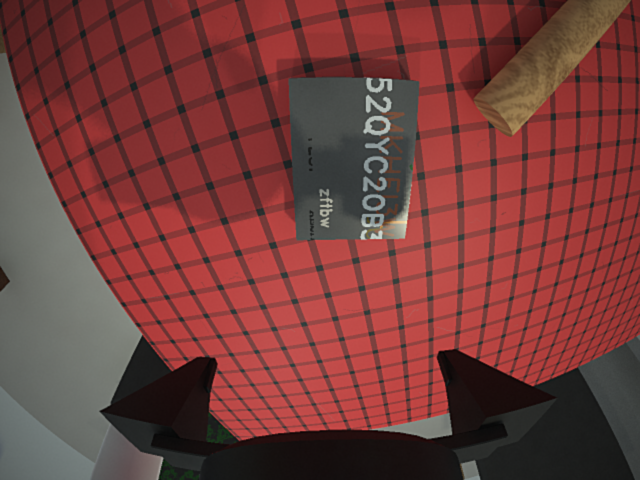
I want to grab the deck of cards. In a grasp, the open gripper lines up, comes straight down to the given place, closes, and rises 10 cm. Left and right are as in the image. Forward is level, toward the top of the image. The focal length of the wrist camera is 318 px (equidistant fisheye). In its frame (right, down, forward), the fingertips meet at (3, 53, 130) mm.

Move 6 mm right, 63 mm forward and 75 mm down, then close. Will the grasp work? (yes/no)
yes

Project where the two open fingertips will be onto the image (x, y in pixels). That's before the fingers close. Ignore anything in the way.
(243, 167) and (427, 162)

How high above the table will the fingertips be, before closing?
4 mm

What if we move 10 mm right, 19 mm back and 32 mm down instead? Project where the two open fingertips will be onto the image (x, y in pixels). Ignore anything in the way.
(253, 337) and (430, 330)

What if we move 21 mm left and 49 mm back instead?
(202, 408) and (378, 410)

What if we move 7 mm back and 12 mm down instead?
(225, 349) and (427, 343)

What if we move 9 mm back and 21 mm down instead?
(229, 338) and (422, 332)

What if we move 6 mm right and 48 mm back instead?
(246, 411) and (424, 405)

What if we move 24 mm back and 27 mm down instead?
(236, 348) and (414, 343)

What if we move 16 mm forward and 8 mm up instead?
(204, 352) and (451, 344)

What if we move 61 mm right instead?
(353, 363) and (541, 339)
